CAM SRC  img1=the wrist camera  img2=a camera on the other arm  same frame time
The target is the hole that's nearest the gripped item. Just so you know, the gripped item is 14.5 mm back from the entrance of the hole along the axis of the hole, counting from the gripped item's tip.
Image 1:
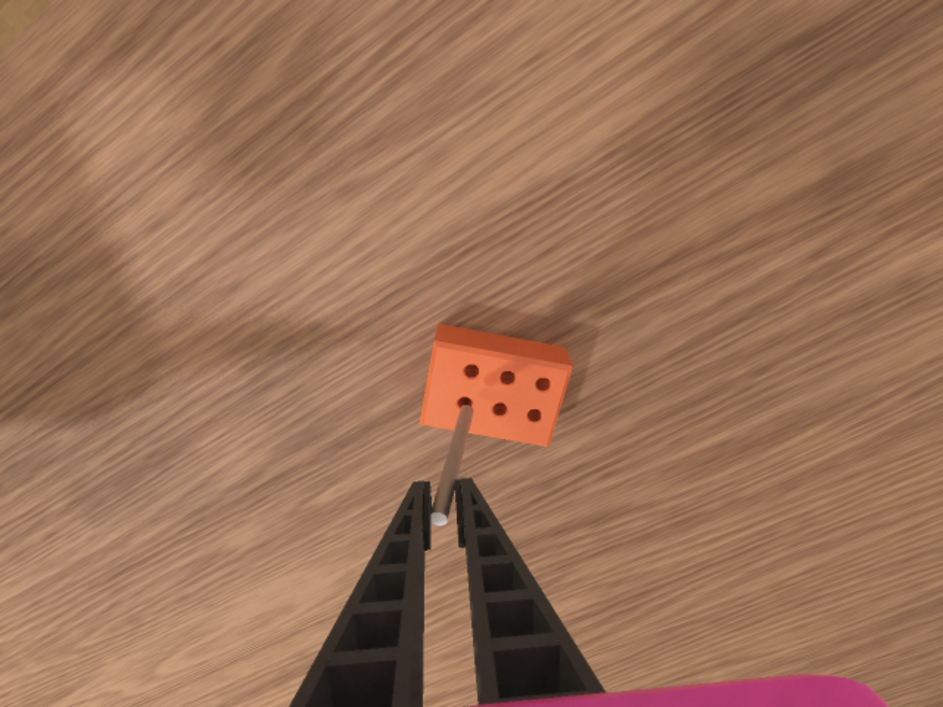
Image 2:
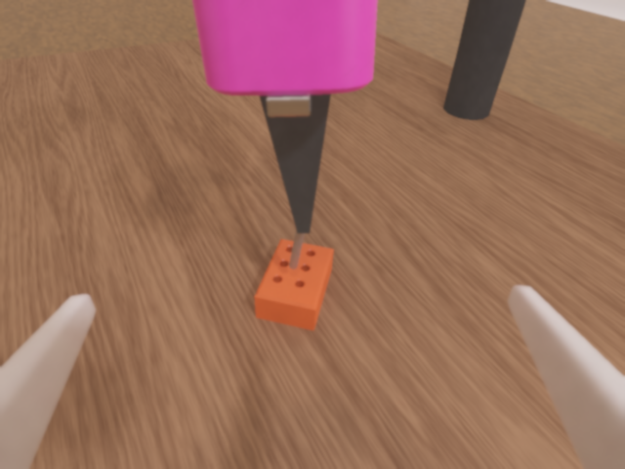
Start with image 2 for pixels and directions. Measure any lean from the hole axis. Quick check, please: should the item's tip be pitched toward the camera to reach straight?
Yes

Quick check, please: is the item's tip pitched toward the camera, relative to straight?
No
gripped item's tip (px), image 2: (293, 265)
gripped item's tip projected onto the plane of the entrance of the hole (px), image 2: (292, 281)
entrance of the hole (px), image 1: (464, 403)

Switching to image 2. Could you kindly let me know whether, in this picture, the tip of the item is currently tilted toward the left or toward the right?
The tip is tilted toward the left.
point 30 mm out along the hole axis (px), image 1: (462, 442)
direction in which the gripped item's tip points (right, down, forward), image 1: [0.15, -0.49, 0.86]
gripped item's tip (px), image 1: (466, 410)
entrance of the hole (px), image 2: (299, 283)
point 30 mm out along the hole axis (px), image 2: (301, 249)
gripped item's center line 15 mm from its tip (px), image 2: (296, 251)
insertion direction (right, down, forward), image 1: [0.01, -0.38, 0.92]
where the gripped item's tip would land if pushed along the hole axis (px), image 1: (467, 393)
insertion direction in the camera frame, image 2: [-0.05, 0.76, 0.65]
